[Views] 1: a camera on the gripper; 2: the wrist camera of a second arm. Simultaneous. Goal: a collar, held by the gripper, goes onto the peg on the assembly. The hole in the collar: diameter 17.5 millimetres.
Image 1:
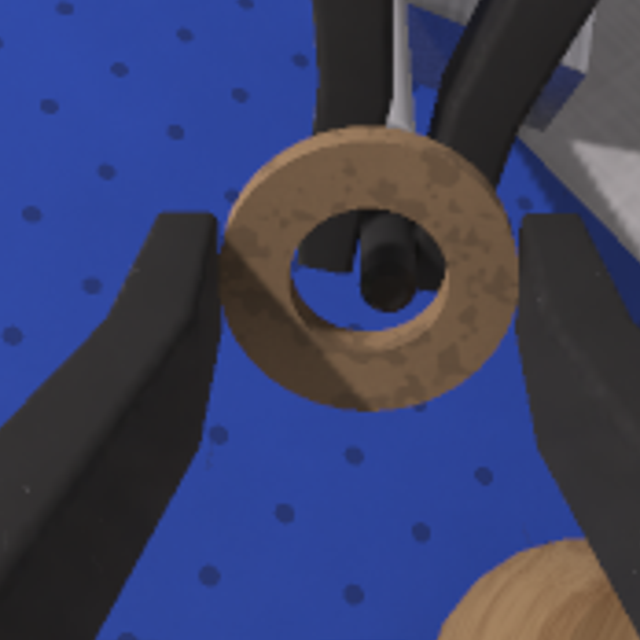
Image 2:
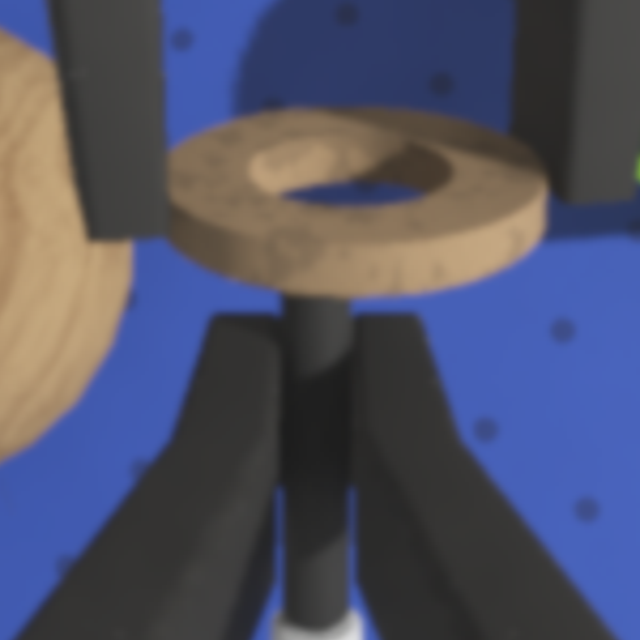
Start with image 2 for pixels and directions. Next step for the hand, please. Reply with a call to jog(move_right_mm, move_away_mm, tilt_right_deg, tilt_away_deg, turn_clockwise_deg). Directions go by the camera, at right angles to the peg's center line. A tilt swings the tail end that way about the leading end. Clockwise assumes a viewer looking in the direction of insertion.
jog(-3.1, 3.5, 0, 0, 0)
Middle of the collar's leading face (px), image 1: (368, 262)
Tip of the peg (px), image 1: (388, 292)
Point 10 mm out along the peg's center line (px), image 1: (389, 336)
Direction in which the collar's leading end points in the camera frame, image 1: [0.01, -0.36, 0.93]
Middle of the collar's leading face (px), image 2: (351, 218)
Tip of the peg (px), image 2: (315, 211)
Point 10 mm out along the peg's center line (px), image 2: (315, 103)
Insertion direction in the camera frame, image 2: [0.00, 0.93, 0.38]
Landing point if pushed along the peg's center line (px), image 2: (351, 227)
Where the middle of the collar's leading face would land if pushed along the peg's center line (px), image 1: (368, 259)
